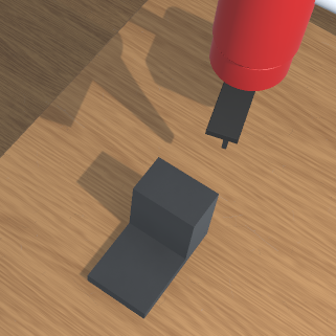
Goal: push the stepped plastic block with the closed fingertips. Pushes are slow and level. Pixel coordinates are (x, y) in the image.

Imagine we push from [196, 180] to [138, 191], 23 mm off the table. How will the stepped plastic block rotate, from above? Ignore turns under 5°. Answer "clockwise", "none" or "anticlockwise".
anticlockwise
